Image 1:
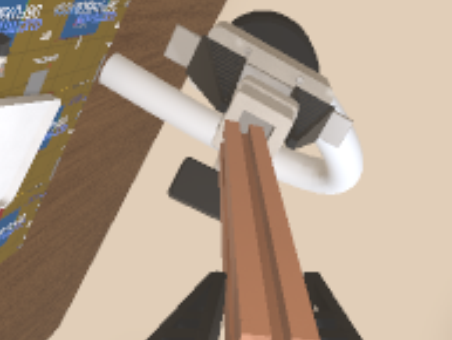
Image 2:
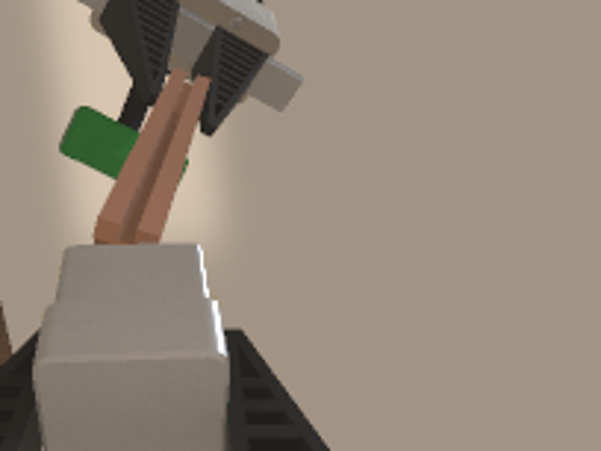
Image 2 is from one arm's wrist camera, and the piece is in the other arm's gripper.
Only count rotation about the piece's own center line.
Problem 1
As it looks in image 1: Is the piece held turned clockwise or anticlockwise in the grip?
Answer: clockwise
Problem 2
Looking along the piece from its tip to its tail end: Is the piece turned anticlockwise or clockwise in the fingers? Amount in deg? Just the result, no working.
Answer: 13° anticlockwise
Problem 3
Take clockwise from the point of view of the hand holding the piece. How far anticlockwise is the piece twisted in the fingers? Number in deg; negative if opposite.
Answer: -13
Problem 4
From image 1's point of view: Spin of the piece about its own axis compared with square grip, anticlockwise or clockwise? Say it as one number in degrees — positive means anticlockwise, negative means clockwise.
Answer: -13
